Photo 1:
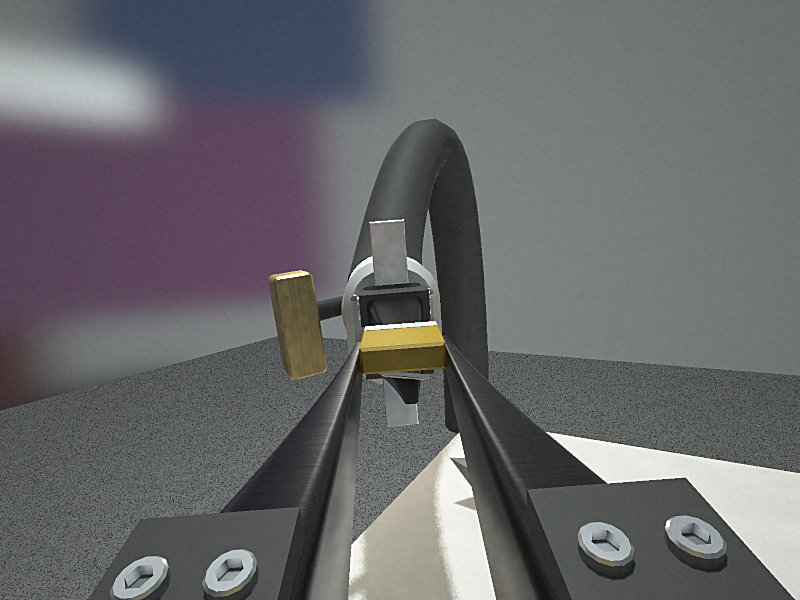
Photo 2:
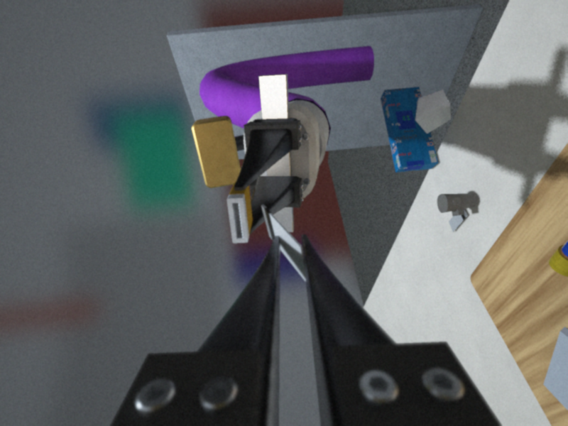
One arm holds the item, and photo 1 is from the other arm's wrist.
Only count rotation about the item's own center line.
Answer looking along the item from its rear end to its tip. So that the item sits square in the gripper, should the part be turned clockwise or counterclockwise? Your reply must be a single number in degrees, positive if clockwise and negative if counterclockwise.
9.2
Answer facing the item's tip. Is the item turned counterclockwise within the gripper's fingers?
no
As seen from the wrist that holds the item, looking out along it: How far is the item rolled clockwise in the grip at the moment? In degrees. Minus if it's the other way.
-9.2
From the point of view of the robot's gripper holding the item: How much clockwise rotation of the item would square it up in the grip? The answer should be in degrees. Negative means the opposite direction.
9.2
